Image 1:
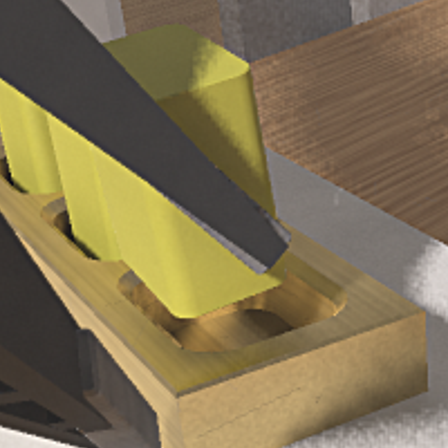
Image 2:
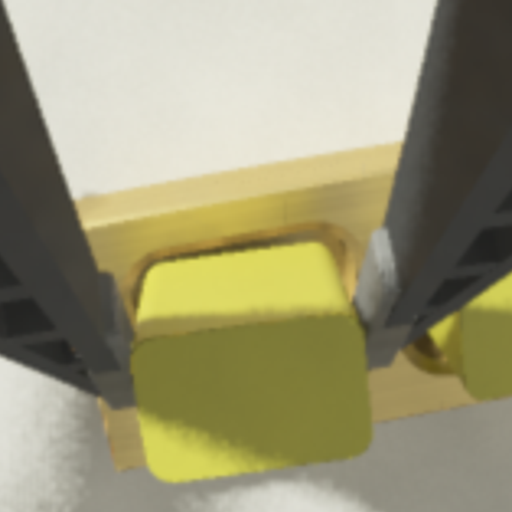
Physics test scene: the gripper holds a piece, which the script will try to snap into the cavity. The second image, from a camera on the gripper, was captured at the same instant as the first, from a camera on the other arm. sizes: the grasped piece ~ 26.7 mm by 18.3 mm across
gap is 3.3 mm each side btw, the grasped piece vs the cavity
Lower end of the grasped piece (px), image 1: (202, 266)
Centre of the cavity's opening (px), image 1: (229, 289)
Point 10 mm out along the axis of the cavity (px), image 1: (220, 230)
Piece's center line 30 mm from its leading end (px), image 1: (157, 73)
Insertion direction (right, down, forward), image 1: [0.07, 0.83, 0.55]
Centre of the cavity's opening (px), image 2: (251, 325)
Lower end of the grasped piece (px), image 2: (245, 315)
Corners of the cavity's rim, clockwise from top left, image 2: (123, 268), (351, 226), (369, 380), (156, 419)
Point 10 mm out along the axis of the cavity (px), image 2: (258, 353)
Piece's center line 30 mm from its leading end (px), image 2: (253, 394)
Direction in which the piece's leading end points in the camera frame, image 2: [-0.03, -0.38, 0.92]
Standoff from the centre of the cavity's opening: 0.0056 m
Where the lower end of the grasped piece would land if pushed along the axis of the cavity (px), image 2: (241, 300)
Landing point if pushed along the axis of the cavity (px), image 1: (207, 299)
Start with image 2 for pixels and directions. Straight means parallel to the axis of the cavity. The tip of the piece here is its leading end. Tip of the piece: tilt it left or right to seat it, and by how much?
Left by 3°
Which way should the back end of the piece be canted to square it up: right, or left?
It should be canted right.
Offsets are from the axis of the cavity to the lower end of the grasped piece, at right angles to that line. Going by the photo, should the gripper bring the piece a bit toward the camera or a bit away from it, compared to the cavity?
A bit away from the camera, 4.2 mm.
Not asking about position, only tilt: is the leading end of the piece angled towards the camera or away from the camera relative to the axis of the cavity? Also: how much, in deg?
Away, 5°
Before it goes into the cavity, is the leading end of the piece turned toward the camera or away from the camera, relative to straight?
away
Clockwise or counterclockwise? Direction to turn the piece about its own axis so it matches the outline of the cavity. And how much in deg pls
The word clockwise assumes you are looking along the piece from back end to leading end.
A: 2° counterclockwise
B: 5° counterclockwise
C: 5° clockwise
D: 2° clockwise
A
